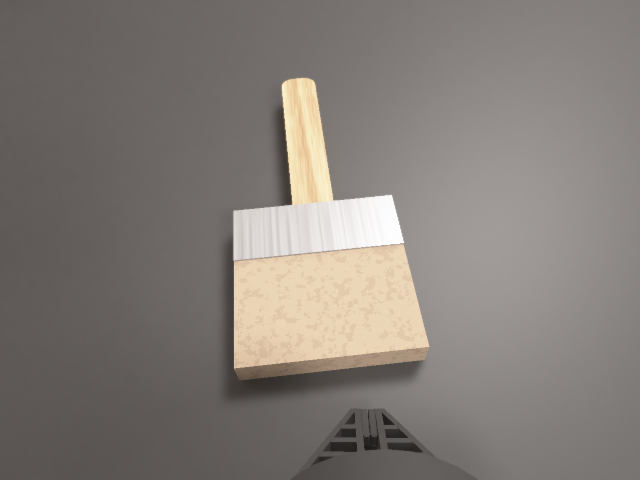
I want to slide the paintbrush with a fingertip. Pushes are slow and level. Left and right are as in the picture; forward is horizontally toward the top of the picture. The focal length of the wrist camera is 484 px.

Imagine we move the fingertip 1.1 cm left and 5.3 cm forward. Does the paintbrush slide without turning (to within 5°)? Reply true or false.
true

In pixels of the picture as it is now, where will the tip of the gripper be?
(333, 280)

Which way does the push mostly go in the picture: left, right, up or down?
up
